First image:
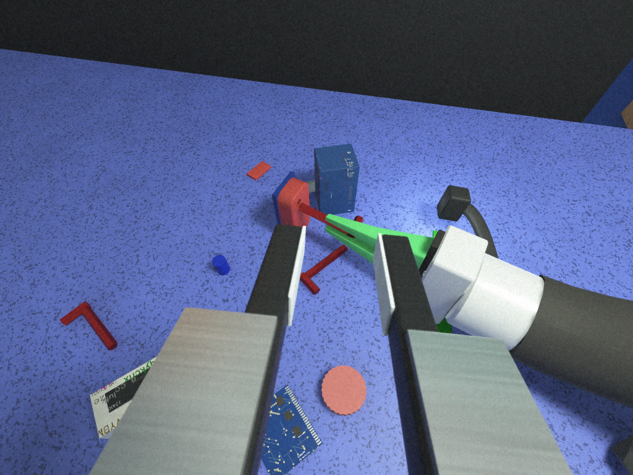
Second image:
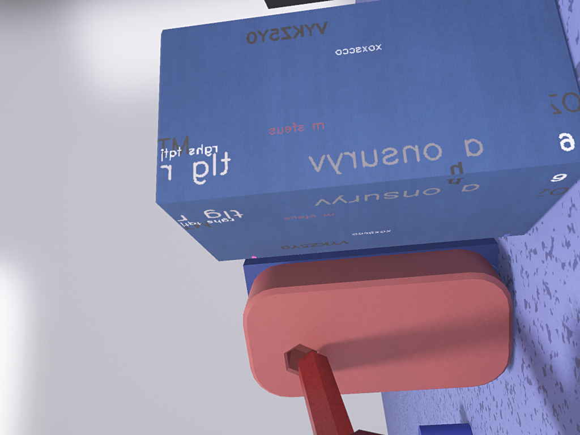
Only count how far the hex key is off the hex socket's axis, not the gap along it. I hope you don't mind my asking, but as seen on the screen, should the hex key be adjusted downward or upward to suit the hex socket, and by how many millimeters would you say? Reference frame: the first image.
Upward, 1.8 mm
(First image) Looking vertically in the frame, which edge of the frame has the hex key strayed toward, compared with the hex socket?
The bottom edge
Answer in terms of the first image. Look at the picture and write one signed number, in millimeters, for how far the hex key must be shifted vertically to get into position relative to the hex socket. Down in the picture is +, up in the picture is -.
-1.8 mm
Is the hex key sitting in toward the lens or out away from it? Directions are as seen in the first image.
out
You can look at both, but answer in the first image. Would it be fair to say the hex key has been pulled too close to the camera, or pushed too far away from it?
pushed
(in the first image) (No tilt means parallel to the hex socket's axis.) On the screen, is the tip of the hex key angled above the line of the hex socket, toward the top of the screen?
Yes
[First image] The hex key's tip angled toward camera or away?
toward
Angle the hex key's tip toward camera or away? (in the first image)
away
